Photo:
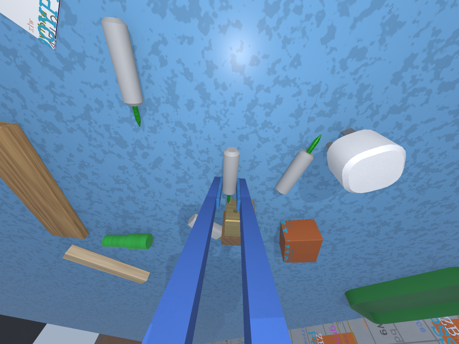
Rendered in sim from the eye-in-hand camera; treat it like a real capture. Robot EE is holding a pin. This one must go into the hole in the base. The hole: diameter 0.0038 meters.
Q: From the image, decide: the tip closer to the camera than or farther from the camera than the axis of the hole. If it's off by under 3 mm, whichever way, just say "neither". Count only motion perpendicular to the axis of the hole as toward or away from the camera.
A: farther
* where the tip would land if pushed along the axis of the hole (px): [228, 204]
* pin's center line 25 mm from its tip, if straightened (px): [229, 180]
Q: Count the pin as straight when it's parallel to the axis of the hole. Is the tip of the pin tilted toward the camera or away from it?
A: away
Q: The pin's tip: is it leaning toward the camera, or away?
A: away
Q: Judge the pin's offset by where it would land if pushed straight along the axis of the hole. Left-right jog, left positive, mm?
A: -6.4 mm
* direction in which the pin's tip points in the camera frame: [-0.05, 0.78, 0.63]
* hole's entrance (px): [235, 211]
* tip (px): [228, 203]
